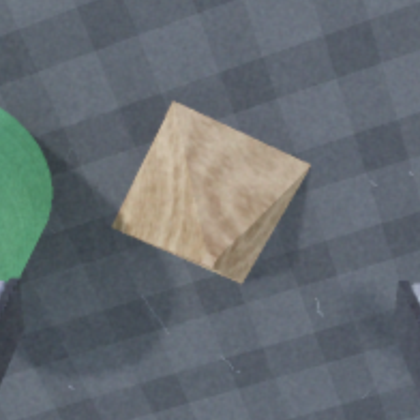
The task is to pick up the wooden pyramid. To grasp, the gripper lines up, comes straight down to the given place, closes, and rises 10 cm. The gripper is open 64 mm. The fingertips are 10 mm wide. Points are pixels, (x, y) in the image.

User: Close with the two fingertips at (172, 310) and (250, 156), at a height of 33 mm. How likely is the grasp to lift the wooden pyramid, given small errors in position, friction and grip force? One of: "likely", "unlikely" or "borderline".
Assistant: borderline
